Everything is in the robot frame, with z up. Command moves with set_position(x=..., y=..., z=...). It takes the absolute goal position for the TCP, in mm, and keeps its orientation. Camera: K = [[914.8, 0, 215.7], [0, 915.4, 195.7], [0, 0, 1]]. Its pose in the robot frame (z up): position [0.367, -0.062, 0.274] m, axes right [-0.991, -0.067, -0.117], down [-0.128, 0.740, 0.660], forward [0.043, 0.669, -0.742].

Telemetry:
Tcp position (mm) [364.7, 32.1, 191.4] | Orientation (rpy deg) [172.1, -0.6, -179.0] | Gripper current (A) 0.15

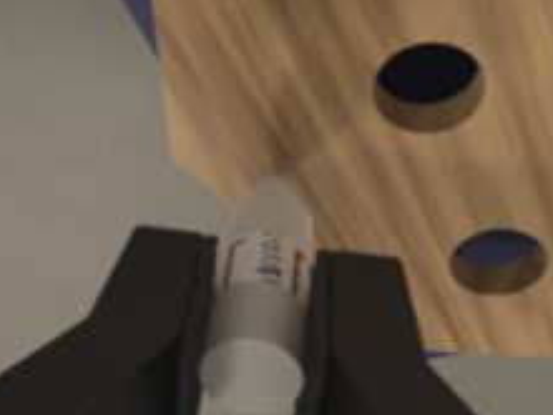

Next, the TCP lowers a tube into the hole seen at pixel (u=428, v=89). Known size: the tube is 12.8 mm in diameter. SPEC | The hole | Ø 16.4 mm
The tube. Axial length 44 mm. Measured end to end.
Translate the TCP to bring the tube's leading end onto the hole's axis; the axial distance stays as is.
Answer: set_position(x=344.2, y=11.6, z=191.4)

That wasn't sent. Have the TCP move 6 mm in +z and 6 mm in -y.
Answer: set_position(x=364.7, y=26.1, z=197.4)
